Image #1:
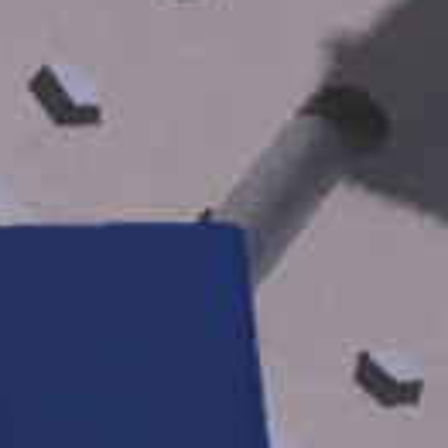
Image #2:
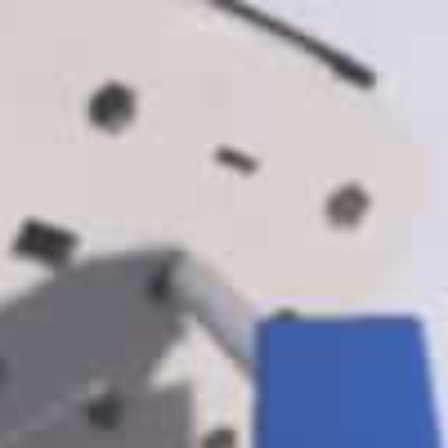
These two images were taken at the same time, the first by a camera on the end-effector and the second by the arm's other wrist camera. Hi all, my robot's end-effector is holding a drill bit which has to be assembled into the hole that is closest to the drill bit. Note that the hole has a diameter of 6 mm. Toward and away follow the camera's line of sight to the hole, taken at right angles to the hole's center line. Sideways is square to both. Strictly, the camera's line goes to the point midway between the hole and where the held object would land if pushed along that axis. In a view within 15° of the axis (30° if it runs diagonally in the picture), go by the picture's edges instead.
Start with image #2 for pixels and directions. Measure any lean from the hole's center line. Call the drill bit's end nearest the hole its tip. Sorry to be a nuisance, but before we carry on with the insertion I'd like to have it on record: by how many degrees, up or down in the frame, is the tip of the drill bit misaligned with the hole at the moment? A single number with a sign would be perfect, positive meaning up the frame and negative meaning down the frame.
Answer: +2.1°
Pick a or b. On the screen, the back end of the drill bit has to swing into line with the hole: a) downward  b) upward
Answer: b
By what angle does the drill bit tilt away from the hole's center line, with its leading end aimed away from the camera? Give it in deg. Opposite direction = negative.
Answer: -3.1
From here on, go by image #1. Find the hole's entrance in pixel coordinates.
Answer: (350, 121)
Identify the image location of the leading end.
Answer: (316, 146)
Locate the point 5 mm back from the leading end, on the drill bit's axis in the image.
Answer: (290, 179)
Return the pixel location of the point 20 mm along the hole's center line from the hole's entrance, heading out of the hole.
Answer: (239, 280)
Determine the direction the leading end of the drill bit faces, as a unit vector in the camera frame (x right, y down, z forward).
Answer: [0.45, -0.56, 0.69]
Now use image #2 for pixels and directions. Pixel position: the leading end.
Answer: (189, 276)
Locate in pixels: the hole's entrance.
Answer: (169, 289)
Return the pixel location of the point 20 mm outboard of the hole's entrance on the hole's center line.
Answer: (249, 369)
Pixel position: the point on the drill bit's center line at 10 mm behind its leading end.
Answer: (228, 320)
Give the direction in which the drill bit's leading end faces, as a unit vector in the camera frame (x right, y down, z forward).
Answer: [-0.46, -0.50, 0.73]
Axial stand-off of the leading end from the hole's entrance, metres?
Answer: 0.001 m
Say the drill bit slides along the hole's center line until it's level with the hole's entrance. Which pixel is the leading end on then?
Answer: (183, 271)
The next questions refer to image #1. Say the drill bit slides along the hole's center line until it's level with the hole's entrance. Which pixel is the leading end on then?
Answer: (324, 135)
